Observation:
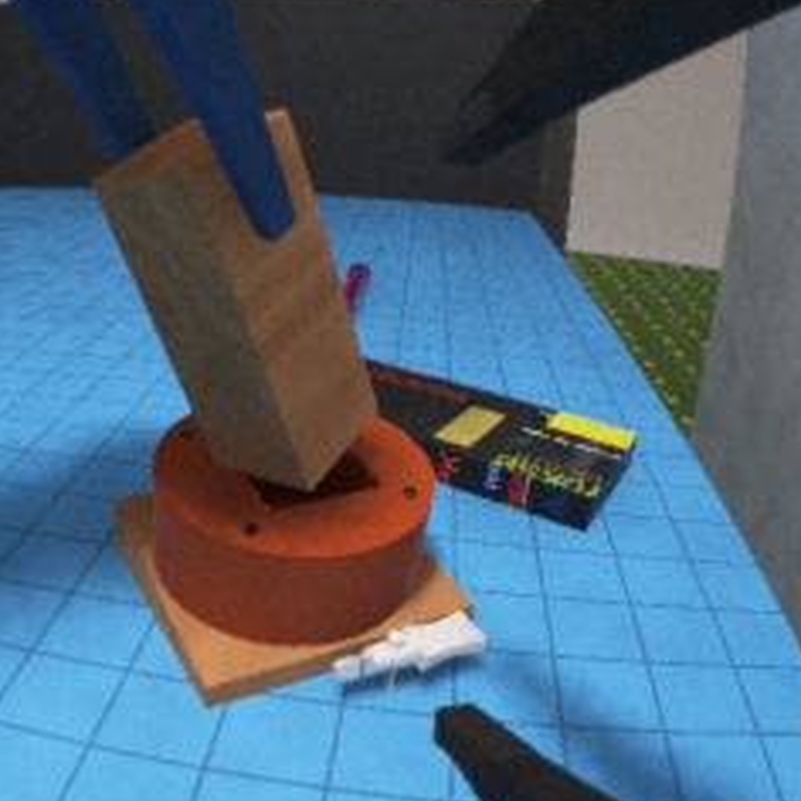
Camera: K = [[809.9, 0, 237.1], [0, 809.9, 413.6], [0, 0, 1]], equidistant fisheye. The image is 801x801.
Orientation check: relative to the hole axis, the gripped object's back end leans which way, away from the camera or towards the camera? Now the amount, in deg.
Towards, 8 deg
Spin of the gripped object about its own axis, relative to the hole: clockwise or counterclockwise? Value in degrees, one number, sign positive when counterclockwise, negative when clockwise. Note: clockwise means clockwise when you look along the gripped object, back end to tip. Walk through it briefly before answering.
Across its tip, its midline runs from x=260, y=477 to x=329, y=400
Matched to the hole, that would run from x=243, y=466 to x=347, y=408
So it's rolled about 27° counterclockwise
=> +27
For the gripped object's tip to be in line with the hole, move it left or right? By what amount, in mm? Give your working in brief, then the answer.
Tip at x=296, y=437, hole at x=301, y=463
Gap along the axis ≈ 10.3 mm
Pushed straight in, it lands at x=293, y=464
Its miss has a component of 7.5 px left
Scale that way ≈ 3.07 px/mm
Offset = 7.5 / 3.07 = 2.4 mm
=> Right, 2.4 mm
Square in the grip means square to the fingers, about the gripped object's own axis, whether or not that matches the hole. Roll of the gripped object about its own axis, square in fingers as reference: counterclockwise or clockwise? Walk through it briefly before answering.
Across its tip, its midline runs from x=260, y=477 to x=329, y=400
Square in the fingers, that would run from x=254, y=474 to x=336, y=402
So it's rolled about 8° counterclockwise
=> Counterclockwise
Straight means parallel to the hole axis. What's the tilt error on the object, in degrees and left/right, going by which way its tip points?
21° right
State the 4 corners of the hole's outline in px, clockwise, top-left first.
x=223, y=442, x=325, y=423, x=382, y=484, x=272, y=509
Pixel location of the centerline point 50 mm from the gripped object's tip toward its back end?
x=247, y=304
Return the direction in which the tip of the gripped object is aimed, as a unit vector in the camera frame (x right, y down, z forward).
[0.32, 0.77, 0.55]
